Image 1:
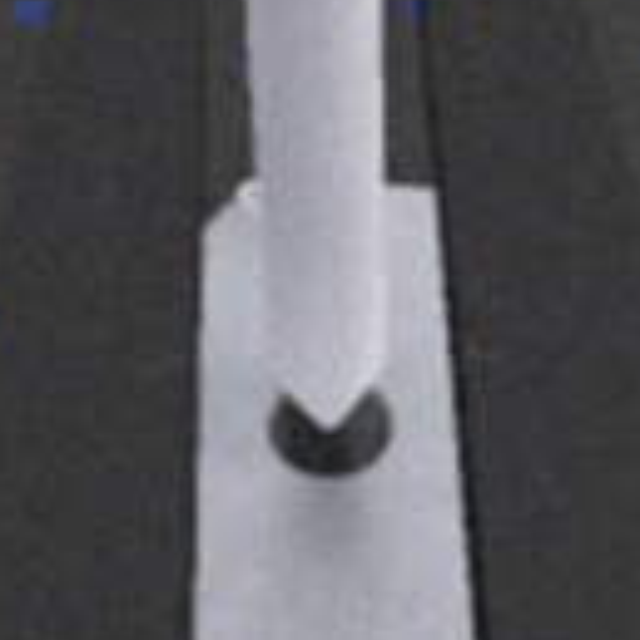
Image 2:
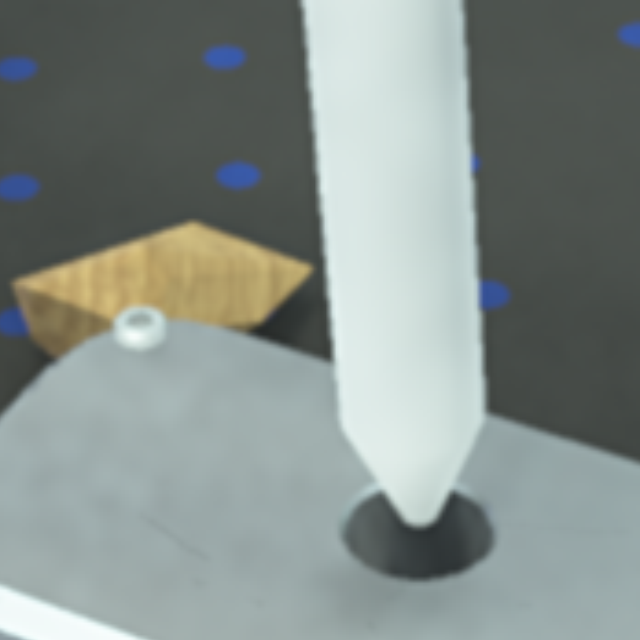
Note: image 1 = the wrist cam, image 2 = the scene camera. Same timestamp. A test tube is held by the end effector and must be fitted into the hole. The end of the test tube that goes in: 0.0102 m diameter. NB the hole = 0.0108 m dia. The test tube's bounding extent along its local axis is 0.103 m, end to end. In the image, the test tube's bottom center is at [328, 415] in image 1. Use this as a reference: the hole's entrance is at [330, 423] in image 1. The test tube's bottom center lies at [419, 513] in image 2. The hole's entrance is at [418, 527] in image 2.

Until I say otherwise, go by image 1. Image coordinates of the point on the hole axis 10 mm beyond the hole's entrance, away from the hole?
[328, 347]
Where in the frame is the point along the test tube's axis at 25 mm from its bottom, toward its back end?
[321, 233]
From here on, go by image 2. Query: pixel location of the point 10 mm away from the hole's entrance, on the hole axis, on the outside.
[420, 421]
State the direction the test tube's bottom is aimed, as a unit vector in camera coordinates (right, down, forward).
[0.09, 0.83, 0.56]
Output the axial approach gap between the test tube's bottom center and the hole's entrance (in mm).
1
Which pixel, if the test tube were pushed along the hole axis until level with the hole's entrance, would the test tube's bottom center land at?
[419, 525]
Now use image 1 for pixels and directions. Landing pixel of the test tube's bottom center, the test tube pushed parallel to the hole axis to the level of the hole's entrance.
[328, 423]
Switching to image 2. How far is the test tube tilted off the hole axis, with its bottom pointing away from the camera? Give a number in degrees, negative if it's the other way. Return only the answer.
-1.3
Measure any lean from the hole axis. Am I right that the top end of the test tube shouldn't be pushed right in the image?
No
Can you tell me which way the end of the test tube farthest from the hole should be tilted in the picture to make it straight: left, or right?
Right
